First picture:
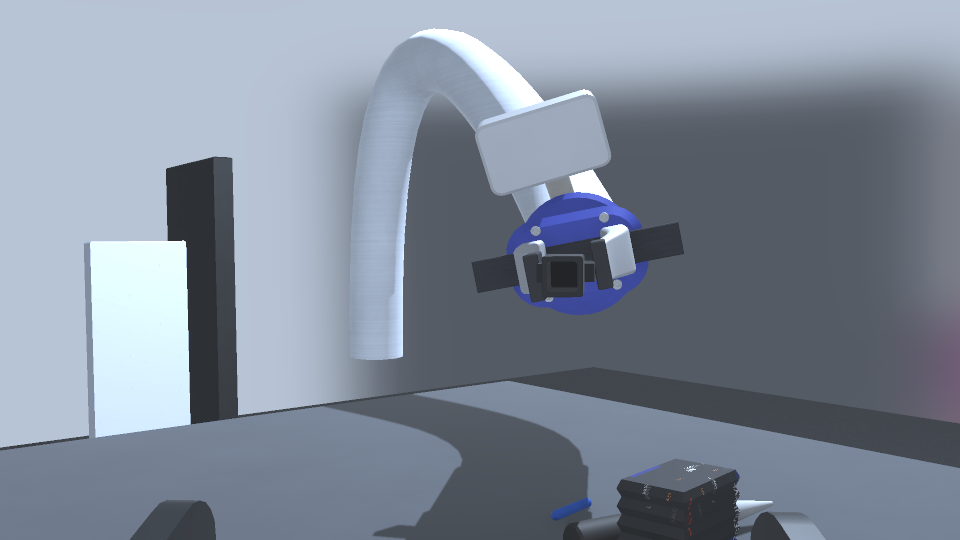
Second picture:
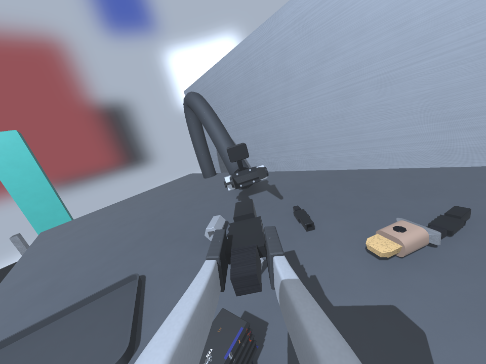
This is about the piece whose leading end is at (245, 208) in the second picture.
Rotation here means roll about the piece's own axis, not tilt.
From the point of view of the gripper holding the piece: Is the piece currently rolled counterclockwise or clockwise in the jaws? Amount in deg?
10.4 deg counterclockwise

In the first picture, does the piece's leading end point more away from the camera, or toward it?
Toward

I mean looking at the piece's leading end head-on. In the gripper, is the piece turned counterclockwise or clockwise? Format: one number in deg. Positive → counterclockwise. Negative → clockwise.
-10.4

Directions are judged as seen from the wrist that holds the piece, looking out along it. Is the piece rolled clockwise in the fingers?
No

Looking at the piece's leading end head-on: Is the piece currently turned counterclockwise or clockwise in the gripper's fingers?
Clockwise
